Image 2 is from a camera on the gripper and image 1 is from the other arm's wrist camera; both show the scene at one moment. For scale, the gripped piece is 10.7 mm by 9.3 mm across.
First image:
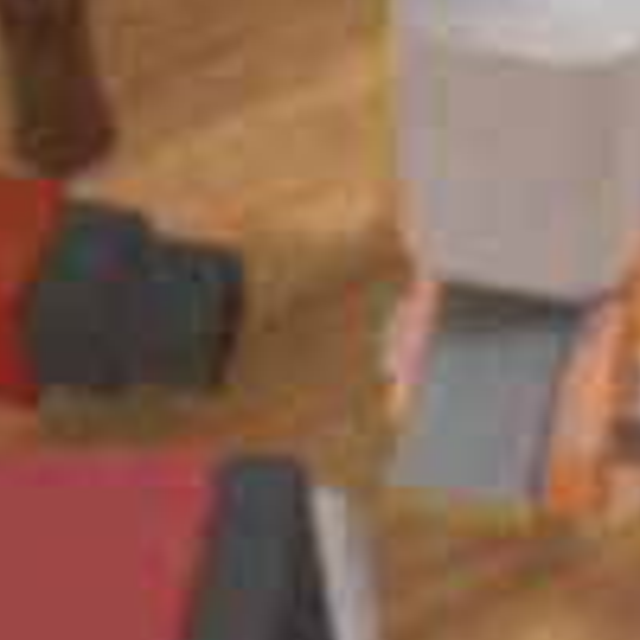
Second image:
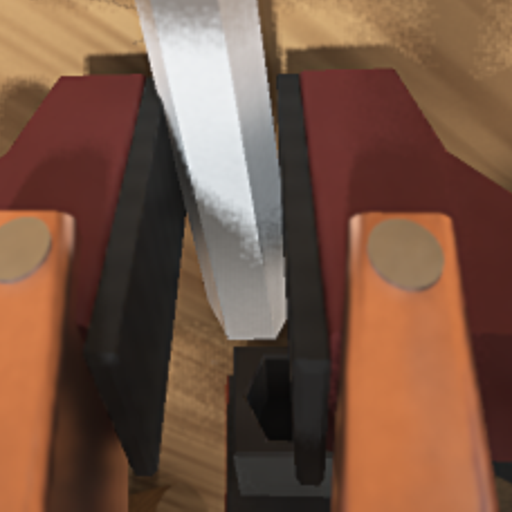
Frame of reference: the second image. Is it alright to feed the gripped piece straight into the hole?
Not yet. Tilt the gripped piece's rear end 3° right and 4° closer to the camera, pivoting on its tip. Move the gripped piece 3.3 mm right and 1.9 mm closer to the camera. Then guide it straight in.
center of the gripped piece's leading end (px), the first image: (390, 336)
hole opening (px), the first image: (230, 322)
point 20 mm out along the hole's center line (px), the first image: (379, 348)
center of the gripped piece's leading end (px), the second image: (252, 299)
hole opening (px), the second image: (286, 396)
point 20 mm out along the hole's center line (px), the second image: (281, 316)
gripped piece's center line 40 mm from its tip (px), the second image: (198, 17)
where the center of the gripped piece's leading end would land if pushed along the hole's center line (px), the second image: (261, 381)
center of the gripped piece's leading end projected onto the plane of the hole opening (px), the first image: (239, 309)
